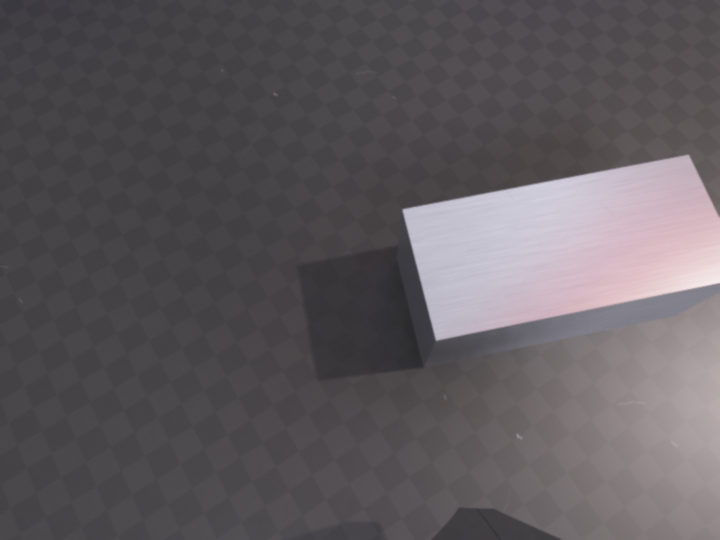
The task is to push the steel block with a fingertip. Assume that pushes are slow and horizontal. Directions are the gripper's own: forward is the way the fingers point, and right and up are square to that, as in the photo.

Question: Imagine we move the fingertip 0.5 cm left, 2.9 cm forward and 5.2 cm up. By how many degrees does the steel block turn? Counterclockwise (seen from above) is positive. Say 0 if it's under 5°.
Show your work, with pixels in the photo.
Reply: The push goes from [475, 520] to [450, 298].
In the photo, it goes mostly up.
The center of mass is at [549, 266]. Projected to the push's height, it's at [559, 254].
The push's line passes left of the center of mass.
Pushing up, left of the center of mass, turns it clockwise.
Answer: -15

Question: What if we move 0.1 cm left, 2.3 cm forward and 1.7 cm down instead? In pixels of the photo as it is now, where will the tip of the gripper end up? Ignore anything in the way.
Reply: [456, 528]

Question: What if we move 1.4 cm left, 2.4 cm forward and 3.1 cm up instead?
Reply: [416, 370]

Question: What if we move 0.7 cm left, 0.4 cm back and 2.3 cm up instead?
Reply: [452, 440]
